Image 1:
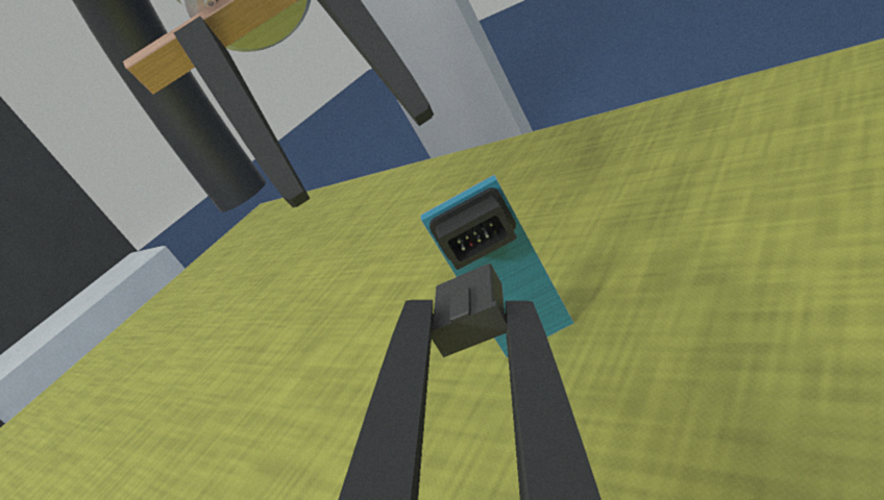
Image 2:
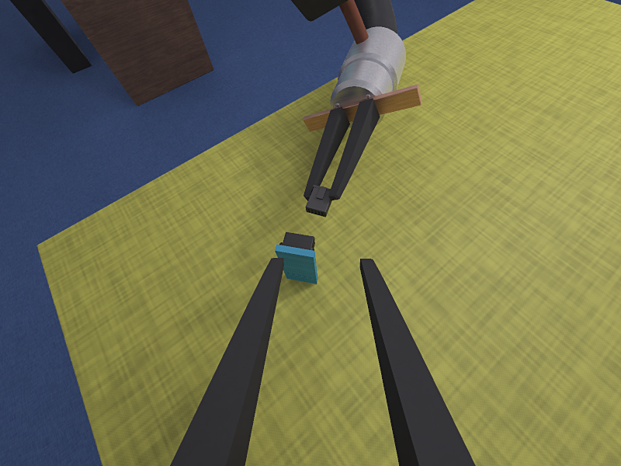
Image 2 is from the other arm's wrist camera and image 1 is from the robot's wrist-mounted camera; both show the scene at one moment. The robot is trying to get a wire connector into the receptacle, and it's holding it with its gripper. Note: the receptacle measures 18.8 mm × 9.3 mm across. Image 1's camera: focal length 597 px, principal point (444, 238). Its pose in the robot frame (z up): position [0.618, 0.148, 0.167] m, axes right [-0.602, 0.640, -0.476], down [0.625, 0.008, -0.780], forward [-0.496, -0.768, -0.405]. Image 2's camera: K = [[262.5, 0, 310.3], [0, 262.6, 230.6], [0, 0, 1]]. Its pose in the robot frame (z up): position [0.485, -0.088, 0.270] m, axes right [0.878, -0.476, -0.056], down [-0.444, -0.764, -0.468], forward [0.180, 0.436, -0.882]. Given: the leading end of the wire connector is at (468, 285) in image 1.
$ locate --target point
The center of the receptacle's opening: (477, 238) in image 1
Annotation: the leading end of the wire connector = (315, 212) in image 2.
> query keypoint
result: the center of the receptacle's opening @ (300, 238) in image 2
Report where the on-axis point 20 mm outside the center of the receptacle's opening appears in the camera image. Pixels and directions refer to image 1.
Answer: (487, 266)
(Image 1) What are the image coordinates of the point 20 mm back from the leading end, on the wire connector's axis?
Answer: (468, 325)
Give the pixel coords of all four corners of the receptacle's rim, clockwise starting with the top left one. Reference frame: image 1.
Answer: (446, 241), (496, 214), (509, 236), (459, 262)
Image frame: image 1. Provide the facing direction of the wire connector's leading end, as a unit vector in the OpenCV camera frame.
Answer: [0.04, -0.45, 0.89]
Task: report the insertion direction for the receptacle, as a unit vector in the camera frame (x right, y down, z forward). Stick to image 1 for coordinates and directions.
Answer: [-0.10, -0.41, 0.91]
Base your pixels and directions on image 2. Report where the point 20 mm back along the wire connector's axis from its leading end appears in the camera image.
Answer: (323, 193)
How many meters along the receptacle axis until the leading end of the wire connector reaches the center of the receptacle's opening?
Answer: 0.0257 m
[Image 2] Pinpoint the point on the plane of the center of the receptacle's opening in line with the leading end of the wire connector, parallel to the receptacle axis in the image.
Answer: (309, 239)
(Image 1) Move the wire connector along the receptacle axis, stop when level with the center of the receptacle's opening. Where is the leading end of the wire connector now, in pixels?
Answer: (458, 248)
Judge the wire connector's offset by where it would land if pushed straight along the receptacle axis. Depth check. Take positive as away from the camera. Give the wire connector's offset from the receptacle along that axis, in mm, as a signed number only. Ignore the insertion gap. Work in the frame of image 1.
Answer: +1.0
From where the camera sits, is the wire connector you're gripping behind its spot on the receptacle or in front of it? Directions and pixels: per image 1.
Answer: Behind
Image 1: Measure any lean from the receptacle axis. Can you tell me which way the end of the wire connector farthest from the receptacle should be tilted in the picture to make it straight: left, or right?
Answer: Right
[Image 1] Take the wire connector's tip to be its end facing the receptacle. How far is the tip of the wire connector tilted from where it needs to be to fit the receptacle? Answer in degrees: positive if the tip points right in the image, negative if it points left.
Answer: +8°
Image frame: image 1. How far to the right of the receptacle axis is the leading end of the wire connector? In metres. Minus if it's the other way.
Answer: -0.0071
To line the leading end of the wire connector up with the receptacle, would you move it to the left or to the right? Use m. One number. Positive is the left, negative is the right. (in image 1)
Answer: -0.0071
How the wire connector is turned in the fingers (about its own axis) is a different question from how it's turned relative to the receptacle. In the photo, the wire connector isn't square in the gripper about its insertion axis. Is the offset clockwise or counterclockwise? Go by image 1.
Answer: Counterclockwise
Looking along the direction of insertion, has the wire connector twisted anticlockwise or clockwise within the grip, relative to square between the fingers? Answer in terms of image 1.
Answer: anticlockwise
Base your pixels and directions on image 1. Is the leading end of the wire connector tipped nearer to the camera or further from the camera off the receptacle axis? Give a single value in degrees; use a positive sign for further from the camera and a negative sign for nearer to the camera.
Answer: 0
